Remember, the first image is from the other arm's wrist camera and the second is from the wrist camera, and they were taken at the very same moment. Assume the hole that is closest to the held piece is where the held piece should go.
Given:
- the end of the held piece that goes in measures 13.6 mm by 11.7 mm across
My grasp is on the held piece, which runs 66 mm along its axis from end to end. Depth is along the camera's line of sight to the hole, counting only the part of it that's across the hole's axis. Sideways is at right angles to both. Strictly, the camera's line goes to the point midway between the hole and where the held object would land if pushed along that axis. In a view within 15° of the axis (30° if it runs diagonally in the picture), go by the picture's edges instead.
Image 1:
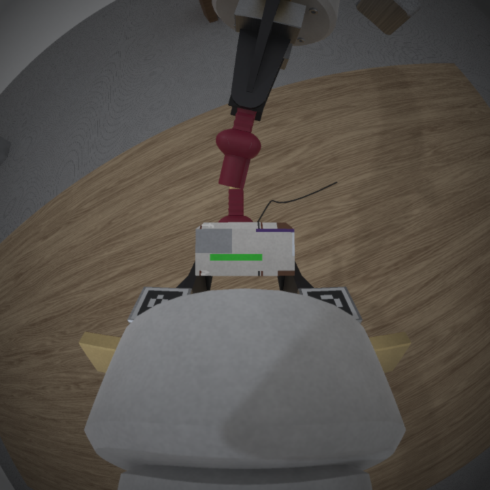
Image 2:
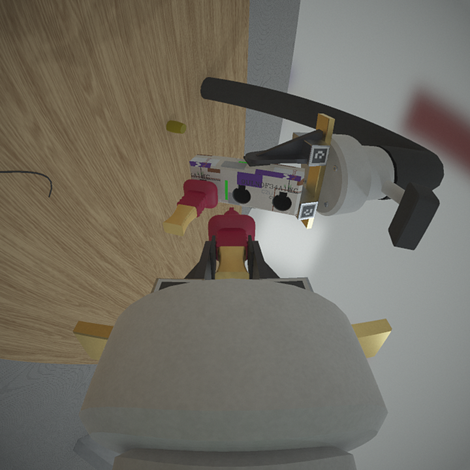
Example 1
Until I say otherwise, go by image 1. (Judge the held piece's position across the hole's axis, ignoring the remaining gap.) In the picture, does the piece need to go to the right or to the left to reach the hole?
It needs to go to the right.

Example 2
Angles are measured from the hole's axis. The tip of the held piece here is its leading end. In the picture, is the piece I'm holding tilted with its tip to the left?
Yes

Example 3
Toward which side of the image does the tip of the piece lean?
Left

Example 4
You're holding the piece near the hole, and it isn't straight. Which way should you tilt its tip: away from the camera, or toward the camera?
toward
